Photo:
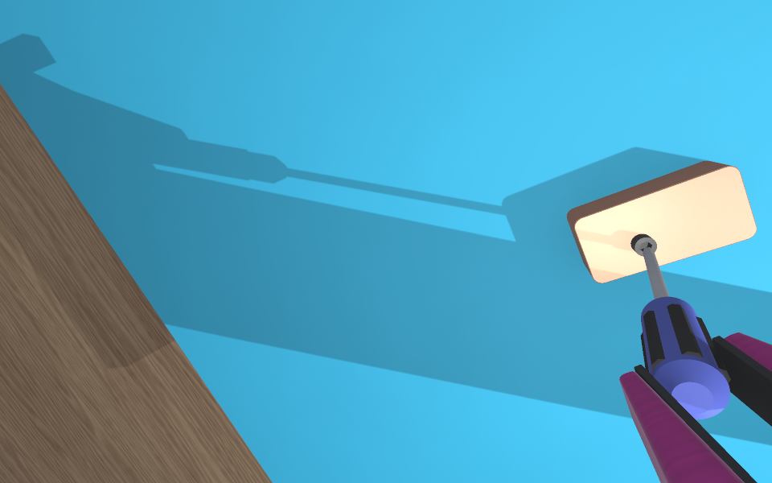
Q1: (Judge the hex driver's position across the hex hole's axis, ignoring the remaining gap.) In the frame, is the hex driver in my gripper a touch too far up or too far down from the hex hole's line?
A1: down

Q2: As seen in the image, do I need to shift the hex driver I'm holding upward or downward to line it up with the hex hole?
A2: upward

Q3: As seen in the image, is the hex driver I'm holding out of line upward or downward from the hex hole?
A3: downward

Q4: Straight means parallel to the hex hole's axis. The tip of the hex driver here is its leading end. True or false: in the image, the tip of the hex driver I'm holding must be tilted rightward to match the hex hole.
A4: False
